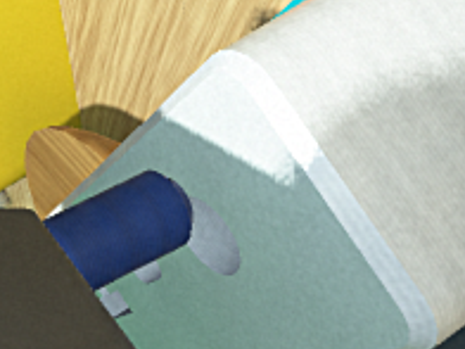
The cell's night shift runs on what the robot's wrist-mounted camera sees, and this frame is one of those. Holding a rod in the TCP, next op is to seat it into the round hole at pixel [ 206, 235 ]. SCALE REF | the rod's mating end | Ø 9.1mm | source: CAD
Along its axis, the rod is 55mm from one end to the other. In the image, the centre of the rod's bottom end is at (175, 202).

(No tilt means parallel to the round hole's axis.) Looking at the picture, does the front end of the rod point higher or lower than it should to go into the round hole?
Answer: lower
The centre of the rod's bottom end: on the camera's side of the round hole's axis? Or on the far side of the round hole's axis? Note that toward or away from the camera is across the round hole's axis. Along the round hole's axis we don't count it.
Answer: Camera's side
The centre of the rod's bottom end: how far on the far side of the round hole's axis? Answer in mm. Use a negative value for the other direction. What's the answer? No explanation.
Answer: -11.2
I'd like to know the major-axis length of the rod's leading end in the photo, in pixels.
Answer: 55 px
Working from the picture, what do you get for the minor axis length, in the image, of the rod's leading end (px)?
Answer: 26 px
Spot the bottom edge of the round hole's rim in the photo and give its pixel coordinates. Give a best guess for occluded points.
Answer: (233, 274)
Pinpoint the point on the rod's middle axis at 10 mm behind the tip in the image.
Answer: (98, 241)
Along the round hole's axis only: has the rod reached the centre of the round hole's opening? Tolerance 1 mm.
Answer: No
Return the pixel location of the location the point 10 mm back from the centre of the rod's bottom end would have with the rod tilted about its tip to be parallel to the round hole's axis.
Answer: (102, 249)
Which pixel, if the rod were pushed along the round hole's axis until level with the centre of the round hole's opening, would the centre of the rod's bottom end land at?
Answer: (221, 173)
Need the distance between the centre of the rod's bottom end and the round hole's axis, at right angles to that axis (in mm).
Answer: 12.3 mm
